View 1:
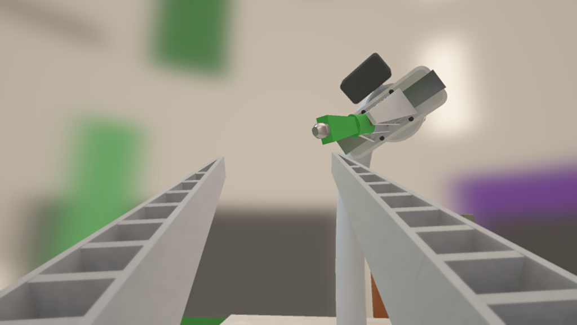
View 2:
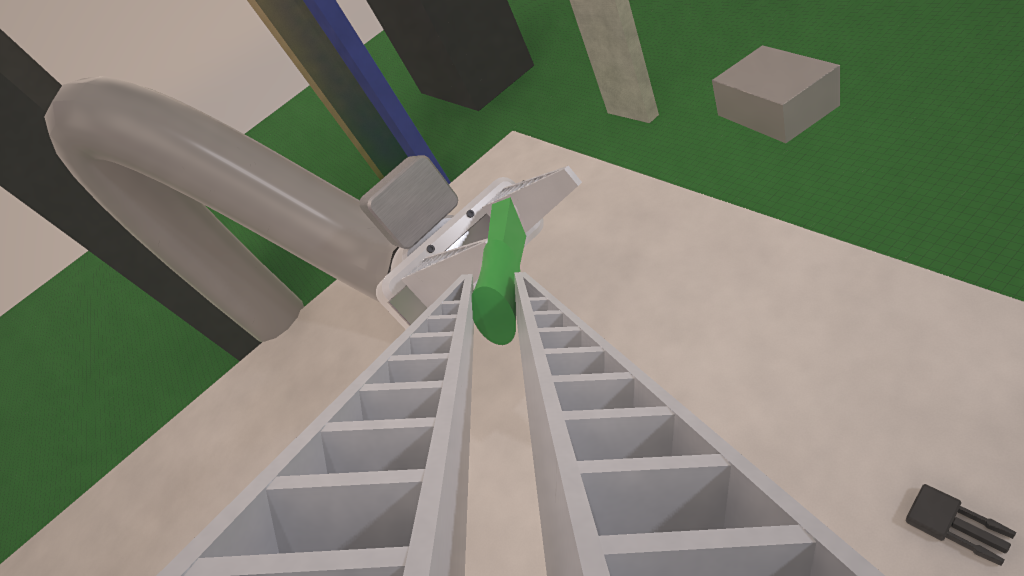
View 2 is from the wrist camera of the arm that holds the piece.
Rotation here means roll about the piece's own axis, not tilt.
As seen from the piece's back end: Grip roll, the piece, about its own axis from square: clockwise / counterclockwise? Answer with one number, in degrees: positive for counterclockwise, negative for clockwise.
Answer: 21
